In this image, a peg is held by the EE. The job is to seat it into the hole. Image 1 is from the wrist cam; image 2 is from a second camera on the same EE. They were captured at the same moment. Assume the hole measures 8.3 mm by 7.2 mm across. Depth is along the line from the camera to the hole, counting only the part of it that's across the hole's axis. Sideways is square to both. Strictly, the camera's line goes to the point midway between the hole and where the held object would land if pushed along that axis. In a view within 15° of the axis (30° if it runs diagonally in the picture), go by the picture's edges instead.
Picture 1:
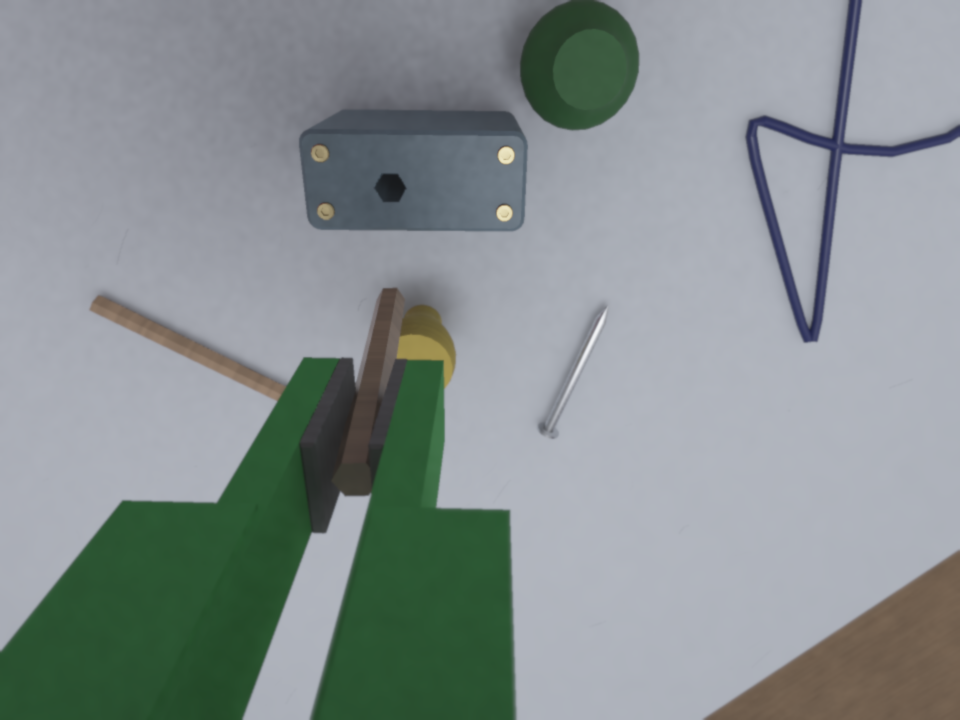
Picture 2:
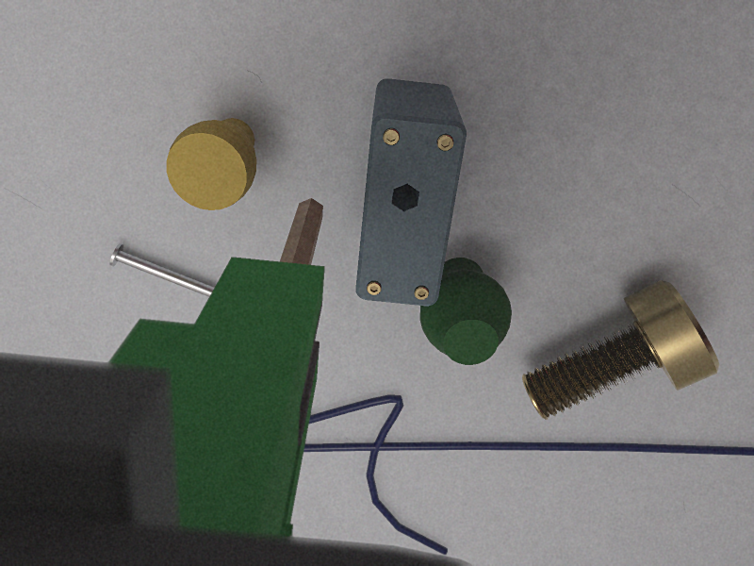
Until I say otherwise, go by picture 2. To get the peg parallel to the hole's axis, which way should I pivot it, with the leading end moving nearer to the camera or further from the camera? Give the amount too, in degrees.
further, 2°
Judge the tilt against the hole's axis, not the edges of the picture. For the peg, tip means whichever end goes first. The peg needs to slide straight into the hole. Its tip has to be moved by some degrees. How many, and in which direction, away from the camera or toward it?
2 degrees, away from the camera.
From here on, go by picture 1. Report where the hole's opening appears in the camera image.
(390, 187)
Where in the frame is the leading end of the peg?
(390, 299)
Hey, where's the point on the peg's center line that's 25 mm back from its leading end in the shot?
(382, 341)
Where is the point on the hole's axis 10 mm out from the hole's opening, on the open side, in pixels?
(385, 196)
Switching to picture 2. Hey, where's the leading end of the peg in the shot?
(310, 210)
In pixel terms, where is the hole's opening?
(405, 197)
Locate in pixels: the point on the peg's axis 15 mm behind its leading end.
(303, 237)
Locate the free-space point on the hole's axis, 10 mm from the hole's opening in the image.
(406, 211)
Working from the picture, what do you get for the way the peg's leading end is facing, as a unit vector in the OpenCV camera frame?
[0.03, -0.52, 0.85]
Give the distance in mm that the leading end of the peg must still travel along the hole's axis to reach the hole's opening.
15 mm
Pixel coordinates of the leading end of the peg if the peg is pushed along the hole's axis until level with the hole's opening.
(317, 190)
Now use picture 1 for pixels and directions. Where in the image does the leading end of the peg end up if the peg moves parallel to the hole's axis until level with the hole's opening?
(396, 279)
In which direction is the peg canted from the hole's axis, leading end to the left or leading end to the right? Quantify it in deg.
left, 2°
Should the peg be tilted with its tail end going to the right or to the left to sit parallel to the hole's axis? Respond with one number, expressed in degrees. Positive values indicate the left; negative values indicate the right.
2
